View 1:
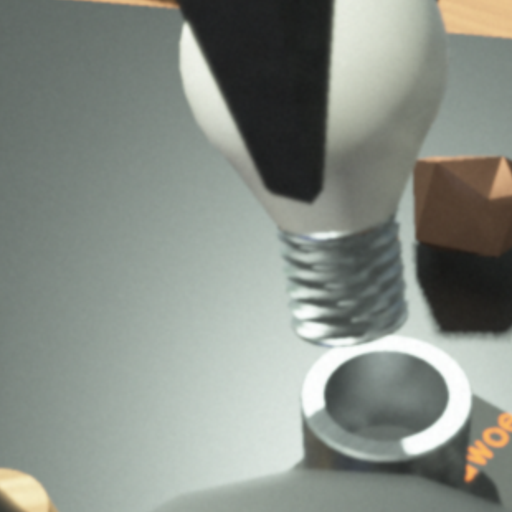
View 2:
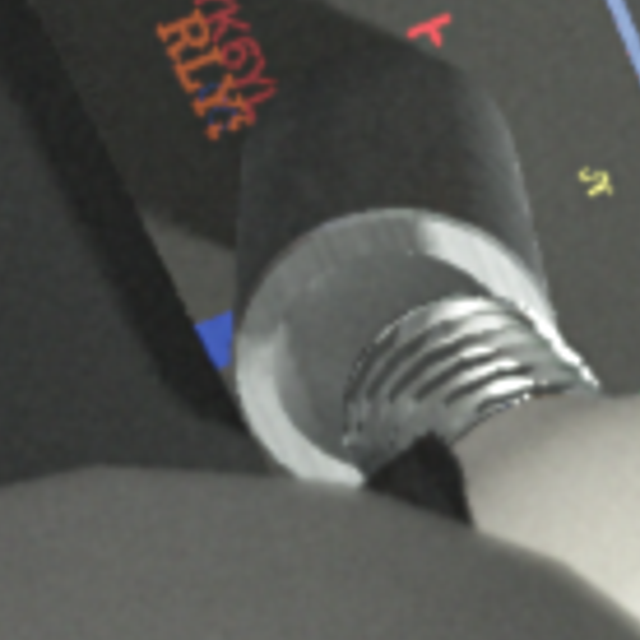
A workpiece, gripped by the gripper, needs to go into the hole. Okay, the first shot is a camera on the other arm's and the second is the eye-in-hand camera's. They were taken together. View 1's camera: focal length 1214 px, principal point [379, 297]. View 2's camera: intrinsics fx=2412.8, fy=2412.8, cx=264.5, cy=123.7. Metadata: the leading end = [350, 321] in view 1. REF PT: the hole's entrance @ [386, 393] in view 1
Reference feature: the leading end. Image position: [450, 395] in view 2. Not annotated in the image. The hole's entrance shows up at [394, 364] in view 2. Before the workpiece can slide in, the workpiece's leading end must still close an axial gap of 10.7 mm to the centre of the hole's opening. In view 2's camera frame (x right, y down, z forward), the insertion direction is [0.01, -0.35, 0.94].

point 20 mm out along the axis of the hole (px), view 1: [388, 265]
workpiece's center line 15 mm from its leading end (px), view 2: [547, 523]
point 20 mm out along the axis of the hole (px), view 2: [409, 525]
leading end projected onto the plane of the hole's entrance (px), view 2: [439, 316]
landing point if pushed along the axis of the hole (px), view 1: [351, 387]
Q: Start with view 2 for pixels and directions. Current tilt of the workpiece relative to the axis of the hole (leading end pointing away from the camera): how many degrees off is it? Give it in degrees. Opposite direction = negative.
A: -2.8
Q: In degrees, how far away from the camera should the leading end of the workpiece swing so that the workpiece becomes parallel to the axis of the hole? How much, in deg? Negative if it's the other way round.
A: 2.8
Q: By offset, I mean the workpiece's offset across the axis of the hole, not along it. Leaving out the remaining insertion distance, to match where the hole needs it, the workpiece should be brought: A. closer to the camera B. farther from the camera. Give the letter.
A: B
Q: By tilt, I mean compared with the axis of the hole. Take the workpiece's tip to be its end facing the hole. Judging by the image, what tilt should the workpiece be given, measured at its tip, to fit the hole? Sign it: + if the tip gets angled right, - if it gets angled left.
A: 16.2°
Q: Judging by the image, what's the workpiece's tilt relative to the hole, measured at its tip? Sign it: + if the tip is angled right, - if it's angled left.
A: -16.2°
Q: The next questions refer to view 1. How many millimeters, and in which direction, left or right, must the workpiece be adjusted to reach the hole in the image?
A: 4.2 mm, right
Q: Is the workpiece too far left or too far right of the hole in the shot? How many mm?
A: Left, 4.2 mm
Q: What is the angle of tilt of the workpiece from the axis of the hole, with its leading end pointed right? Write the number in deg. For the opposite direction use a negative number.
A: 6.5
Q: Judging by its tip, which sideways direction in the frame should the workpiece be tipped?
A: Left
